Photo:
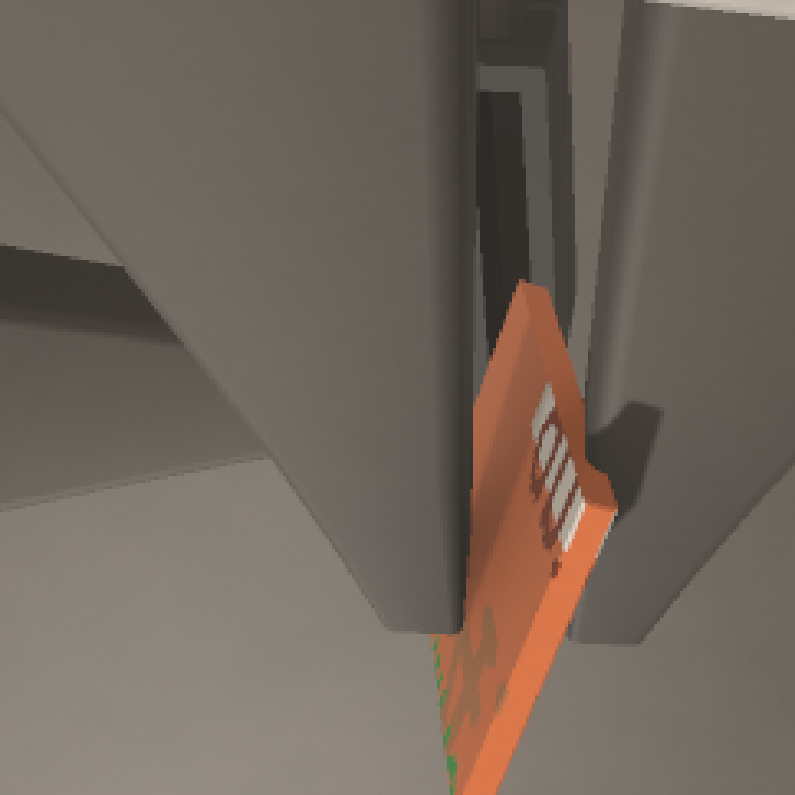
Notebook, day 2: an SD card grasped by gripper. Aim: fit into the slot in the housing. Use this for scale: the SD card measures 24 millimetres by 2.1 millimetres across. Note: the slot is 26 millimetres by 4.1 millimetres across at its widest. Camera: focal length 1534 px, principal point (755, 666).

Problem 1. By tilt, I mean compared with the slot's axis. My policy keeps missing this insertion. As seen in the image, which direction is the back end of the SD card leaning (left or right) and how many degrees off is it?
Right, 11 degrees

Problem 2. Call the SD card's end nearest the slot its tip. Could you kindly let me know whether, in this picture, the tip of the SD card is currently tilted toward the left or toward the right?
The tip is tilted toward the left.

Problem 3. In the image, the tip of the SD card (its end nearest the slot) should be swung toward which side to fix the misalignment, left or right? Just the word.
right

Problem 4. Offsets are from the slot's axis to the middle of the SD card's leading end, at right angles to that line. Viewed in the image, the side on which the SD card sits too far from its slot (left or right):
Right

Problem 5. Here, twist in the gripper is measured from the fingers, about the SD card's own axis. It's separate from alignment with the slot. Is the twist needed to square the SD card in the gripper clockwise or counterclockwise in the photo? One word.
counterclockwise

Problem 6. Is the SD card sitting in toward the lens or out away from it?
out

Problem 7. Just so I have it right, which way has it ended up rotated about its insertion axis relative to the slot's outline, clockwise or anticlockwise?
Clockwise

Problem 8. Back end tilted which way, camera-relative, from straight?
Toward the camera.
